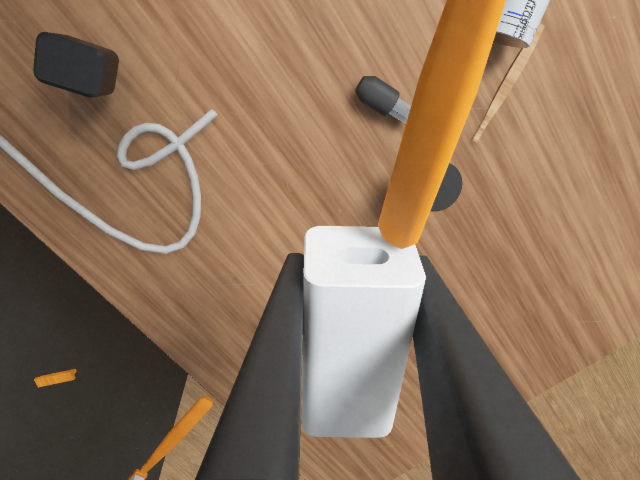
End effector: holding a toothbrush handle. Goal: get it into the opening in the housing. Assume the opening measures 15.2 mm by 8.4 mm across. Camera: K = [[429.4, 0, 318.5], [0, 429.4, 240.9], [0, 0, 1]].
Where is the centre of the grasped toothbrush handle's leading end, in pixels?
x=394, y=240
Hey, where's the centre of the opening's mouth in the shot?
x=363, y=255
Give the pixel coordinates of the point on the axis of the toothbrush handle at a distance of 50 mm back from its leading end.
x=446, y=87
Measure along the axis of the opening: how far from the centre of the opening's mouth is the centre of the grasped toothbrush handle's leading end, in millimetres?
2 mm
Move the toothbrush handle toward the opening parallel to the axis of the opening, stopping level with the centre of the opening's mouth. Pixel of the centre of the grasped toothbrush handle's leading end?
x=394, y=247
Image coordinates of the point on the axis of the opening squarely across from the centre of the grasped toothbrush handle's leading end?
x=364, y=249
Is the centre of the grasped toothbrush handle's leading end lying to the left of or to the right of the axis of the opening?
Right
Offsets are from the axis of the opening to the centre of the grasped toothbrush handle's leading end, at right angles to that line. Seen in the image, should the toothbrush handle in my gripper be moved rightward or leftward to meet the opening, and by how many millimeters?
Leftward, 9 mm
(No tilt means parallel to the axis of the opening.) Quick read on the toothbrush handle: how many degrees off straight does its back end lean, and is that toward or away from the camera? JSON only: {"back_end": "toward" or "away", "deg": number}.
{"back_end": "toward", "deg": 12.2}
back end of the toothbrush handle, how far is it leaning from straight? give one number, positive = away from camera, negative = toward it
-12.2°
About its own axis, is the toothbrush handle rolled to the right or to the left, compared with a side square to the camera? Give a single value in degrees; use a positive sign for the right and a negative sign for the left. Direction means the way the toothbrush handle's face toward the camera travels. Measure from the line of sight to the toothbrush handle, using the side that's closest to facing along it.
-15.6
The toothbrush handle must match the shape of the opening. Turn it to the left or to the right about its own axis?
Right
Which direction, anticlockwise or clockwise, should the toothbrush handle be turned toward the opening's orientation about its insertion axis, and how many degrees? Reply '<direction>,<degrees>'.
anticlockwise,35.5
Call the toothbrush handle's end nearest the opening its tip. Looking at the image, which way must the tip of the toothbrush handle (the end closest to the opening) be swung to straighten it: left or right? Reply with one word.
right
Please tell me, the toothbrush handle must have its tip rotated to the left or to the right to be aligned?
To the right.
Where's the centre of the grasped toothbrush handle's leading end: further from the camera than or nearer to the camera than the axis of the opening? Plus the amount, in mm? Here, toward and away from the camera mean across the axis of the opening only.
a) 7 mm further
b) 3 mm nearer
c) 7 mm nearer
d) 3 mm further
a
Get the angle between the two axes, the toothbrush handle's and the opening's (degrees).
13.6°
